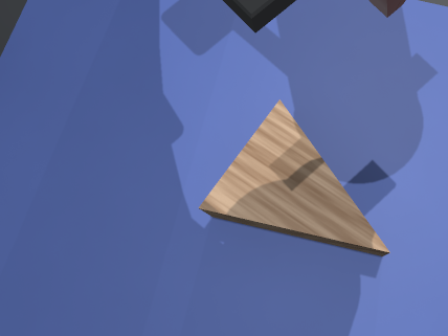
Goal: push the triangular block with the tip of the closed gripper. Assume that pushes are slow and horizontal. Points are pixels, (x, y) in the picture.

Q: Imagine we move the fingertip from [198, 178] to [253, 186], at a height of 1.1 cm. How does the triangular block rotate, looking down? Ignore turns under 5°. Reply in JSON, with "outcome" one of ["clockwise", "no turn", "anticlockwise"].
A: {"outcome": "no turn"}
